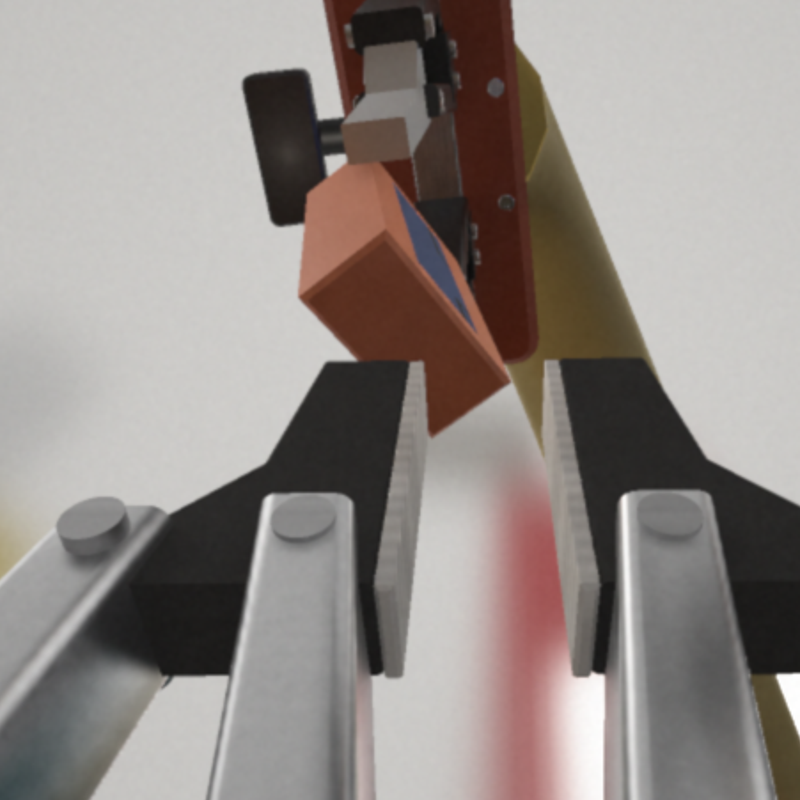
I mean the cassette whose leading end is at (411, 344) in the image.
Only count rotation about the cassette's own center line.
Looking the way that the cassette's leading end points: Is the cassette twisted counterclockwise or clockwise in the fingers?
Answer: Clockwise

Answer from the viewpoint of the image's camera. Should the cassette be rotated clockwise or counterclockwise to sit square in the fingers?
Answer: Clockwise

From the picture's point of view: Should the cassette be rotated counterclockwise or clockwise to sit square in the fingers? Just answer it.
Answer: Clockwise

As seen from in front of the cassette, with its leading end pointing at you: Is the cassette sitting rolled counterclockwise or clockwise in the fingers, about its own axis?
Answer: Counterclockwise
